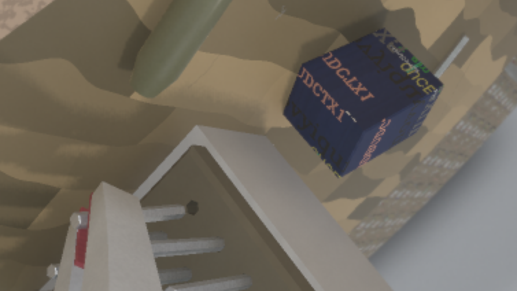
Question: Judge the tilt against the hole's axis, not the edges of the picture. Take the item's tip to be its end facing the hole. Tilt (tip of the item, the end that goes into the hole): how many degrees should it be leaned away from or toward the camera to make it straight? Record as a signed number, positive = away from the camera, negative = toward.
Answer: 4.1°
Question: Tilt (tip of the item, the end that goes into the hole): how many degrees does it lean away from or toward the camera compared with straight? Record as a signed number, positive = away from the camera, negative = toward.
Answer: -4.1°
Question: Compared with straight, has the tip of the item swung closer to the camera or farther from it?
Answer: closer
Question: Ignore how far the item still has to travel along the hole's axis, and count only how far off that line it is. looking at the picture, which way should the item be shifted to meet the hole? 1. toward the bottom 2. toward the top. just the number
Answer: 2
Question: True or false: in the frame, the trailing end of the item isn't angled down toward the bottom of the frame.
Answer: False
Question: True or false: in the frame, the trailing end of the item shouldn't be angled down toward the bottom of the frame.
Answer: True
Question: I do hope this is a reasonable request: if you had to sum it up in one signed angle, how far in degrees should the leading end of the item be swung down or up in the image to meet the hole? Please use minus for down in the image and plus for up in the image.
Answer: -4.0°
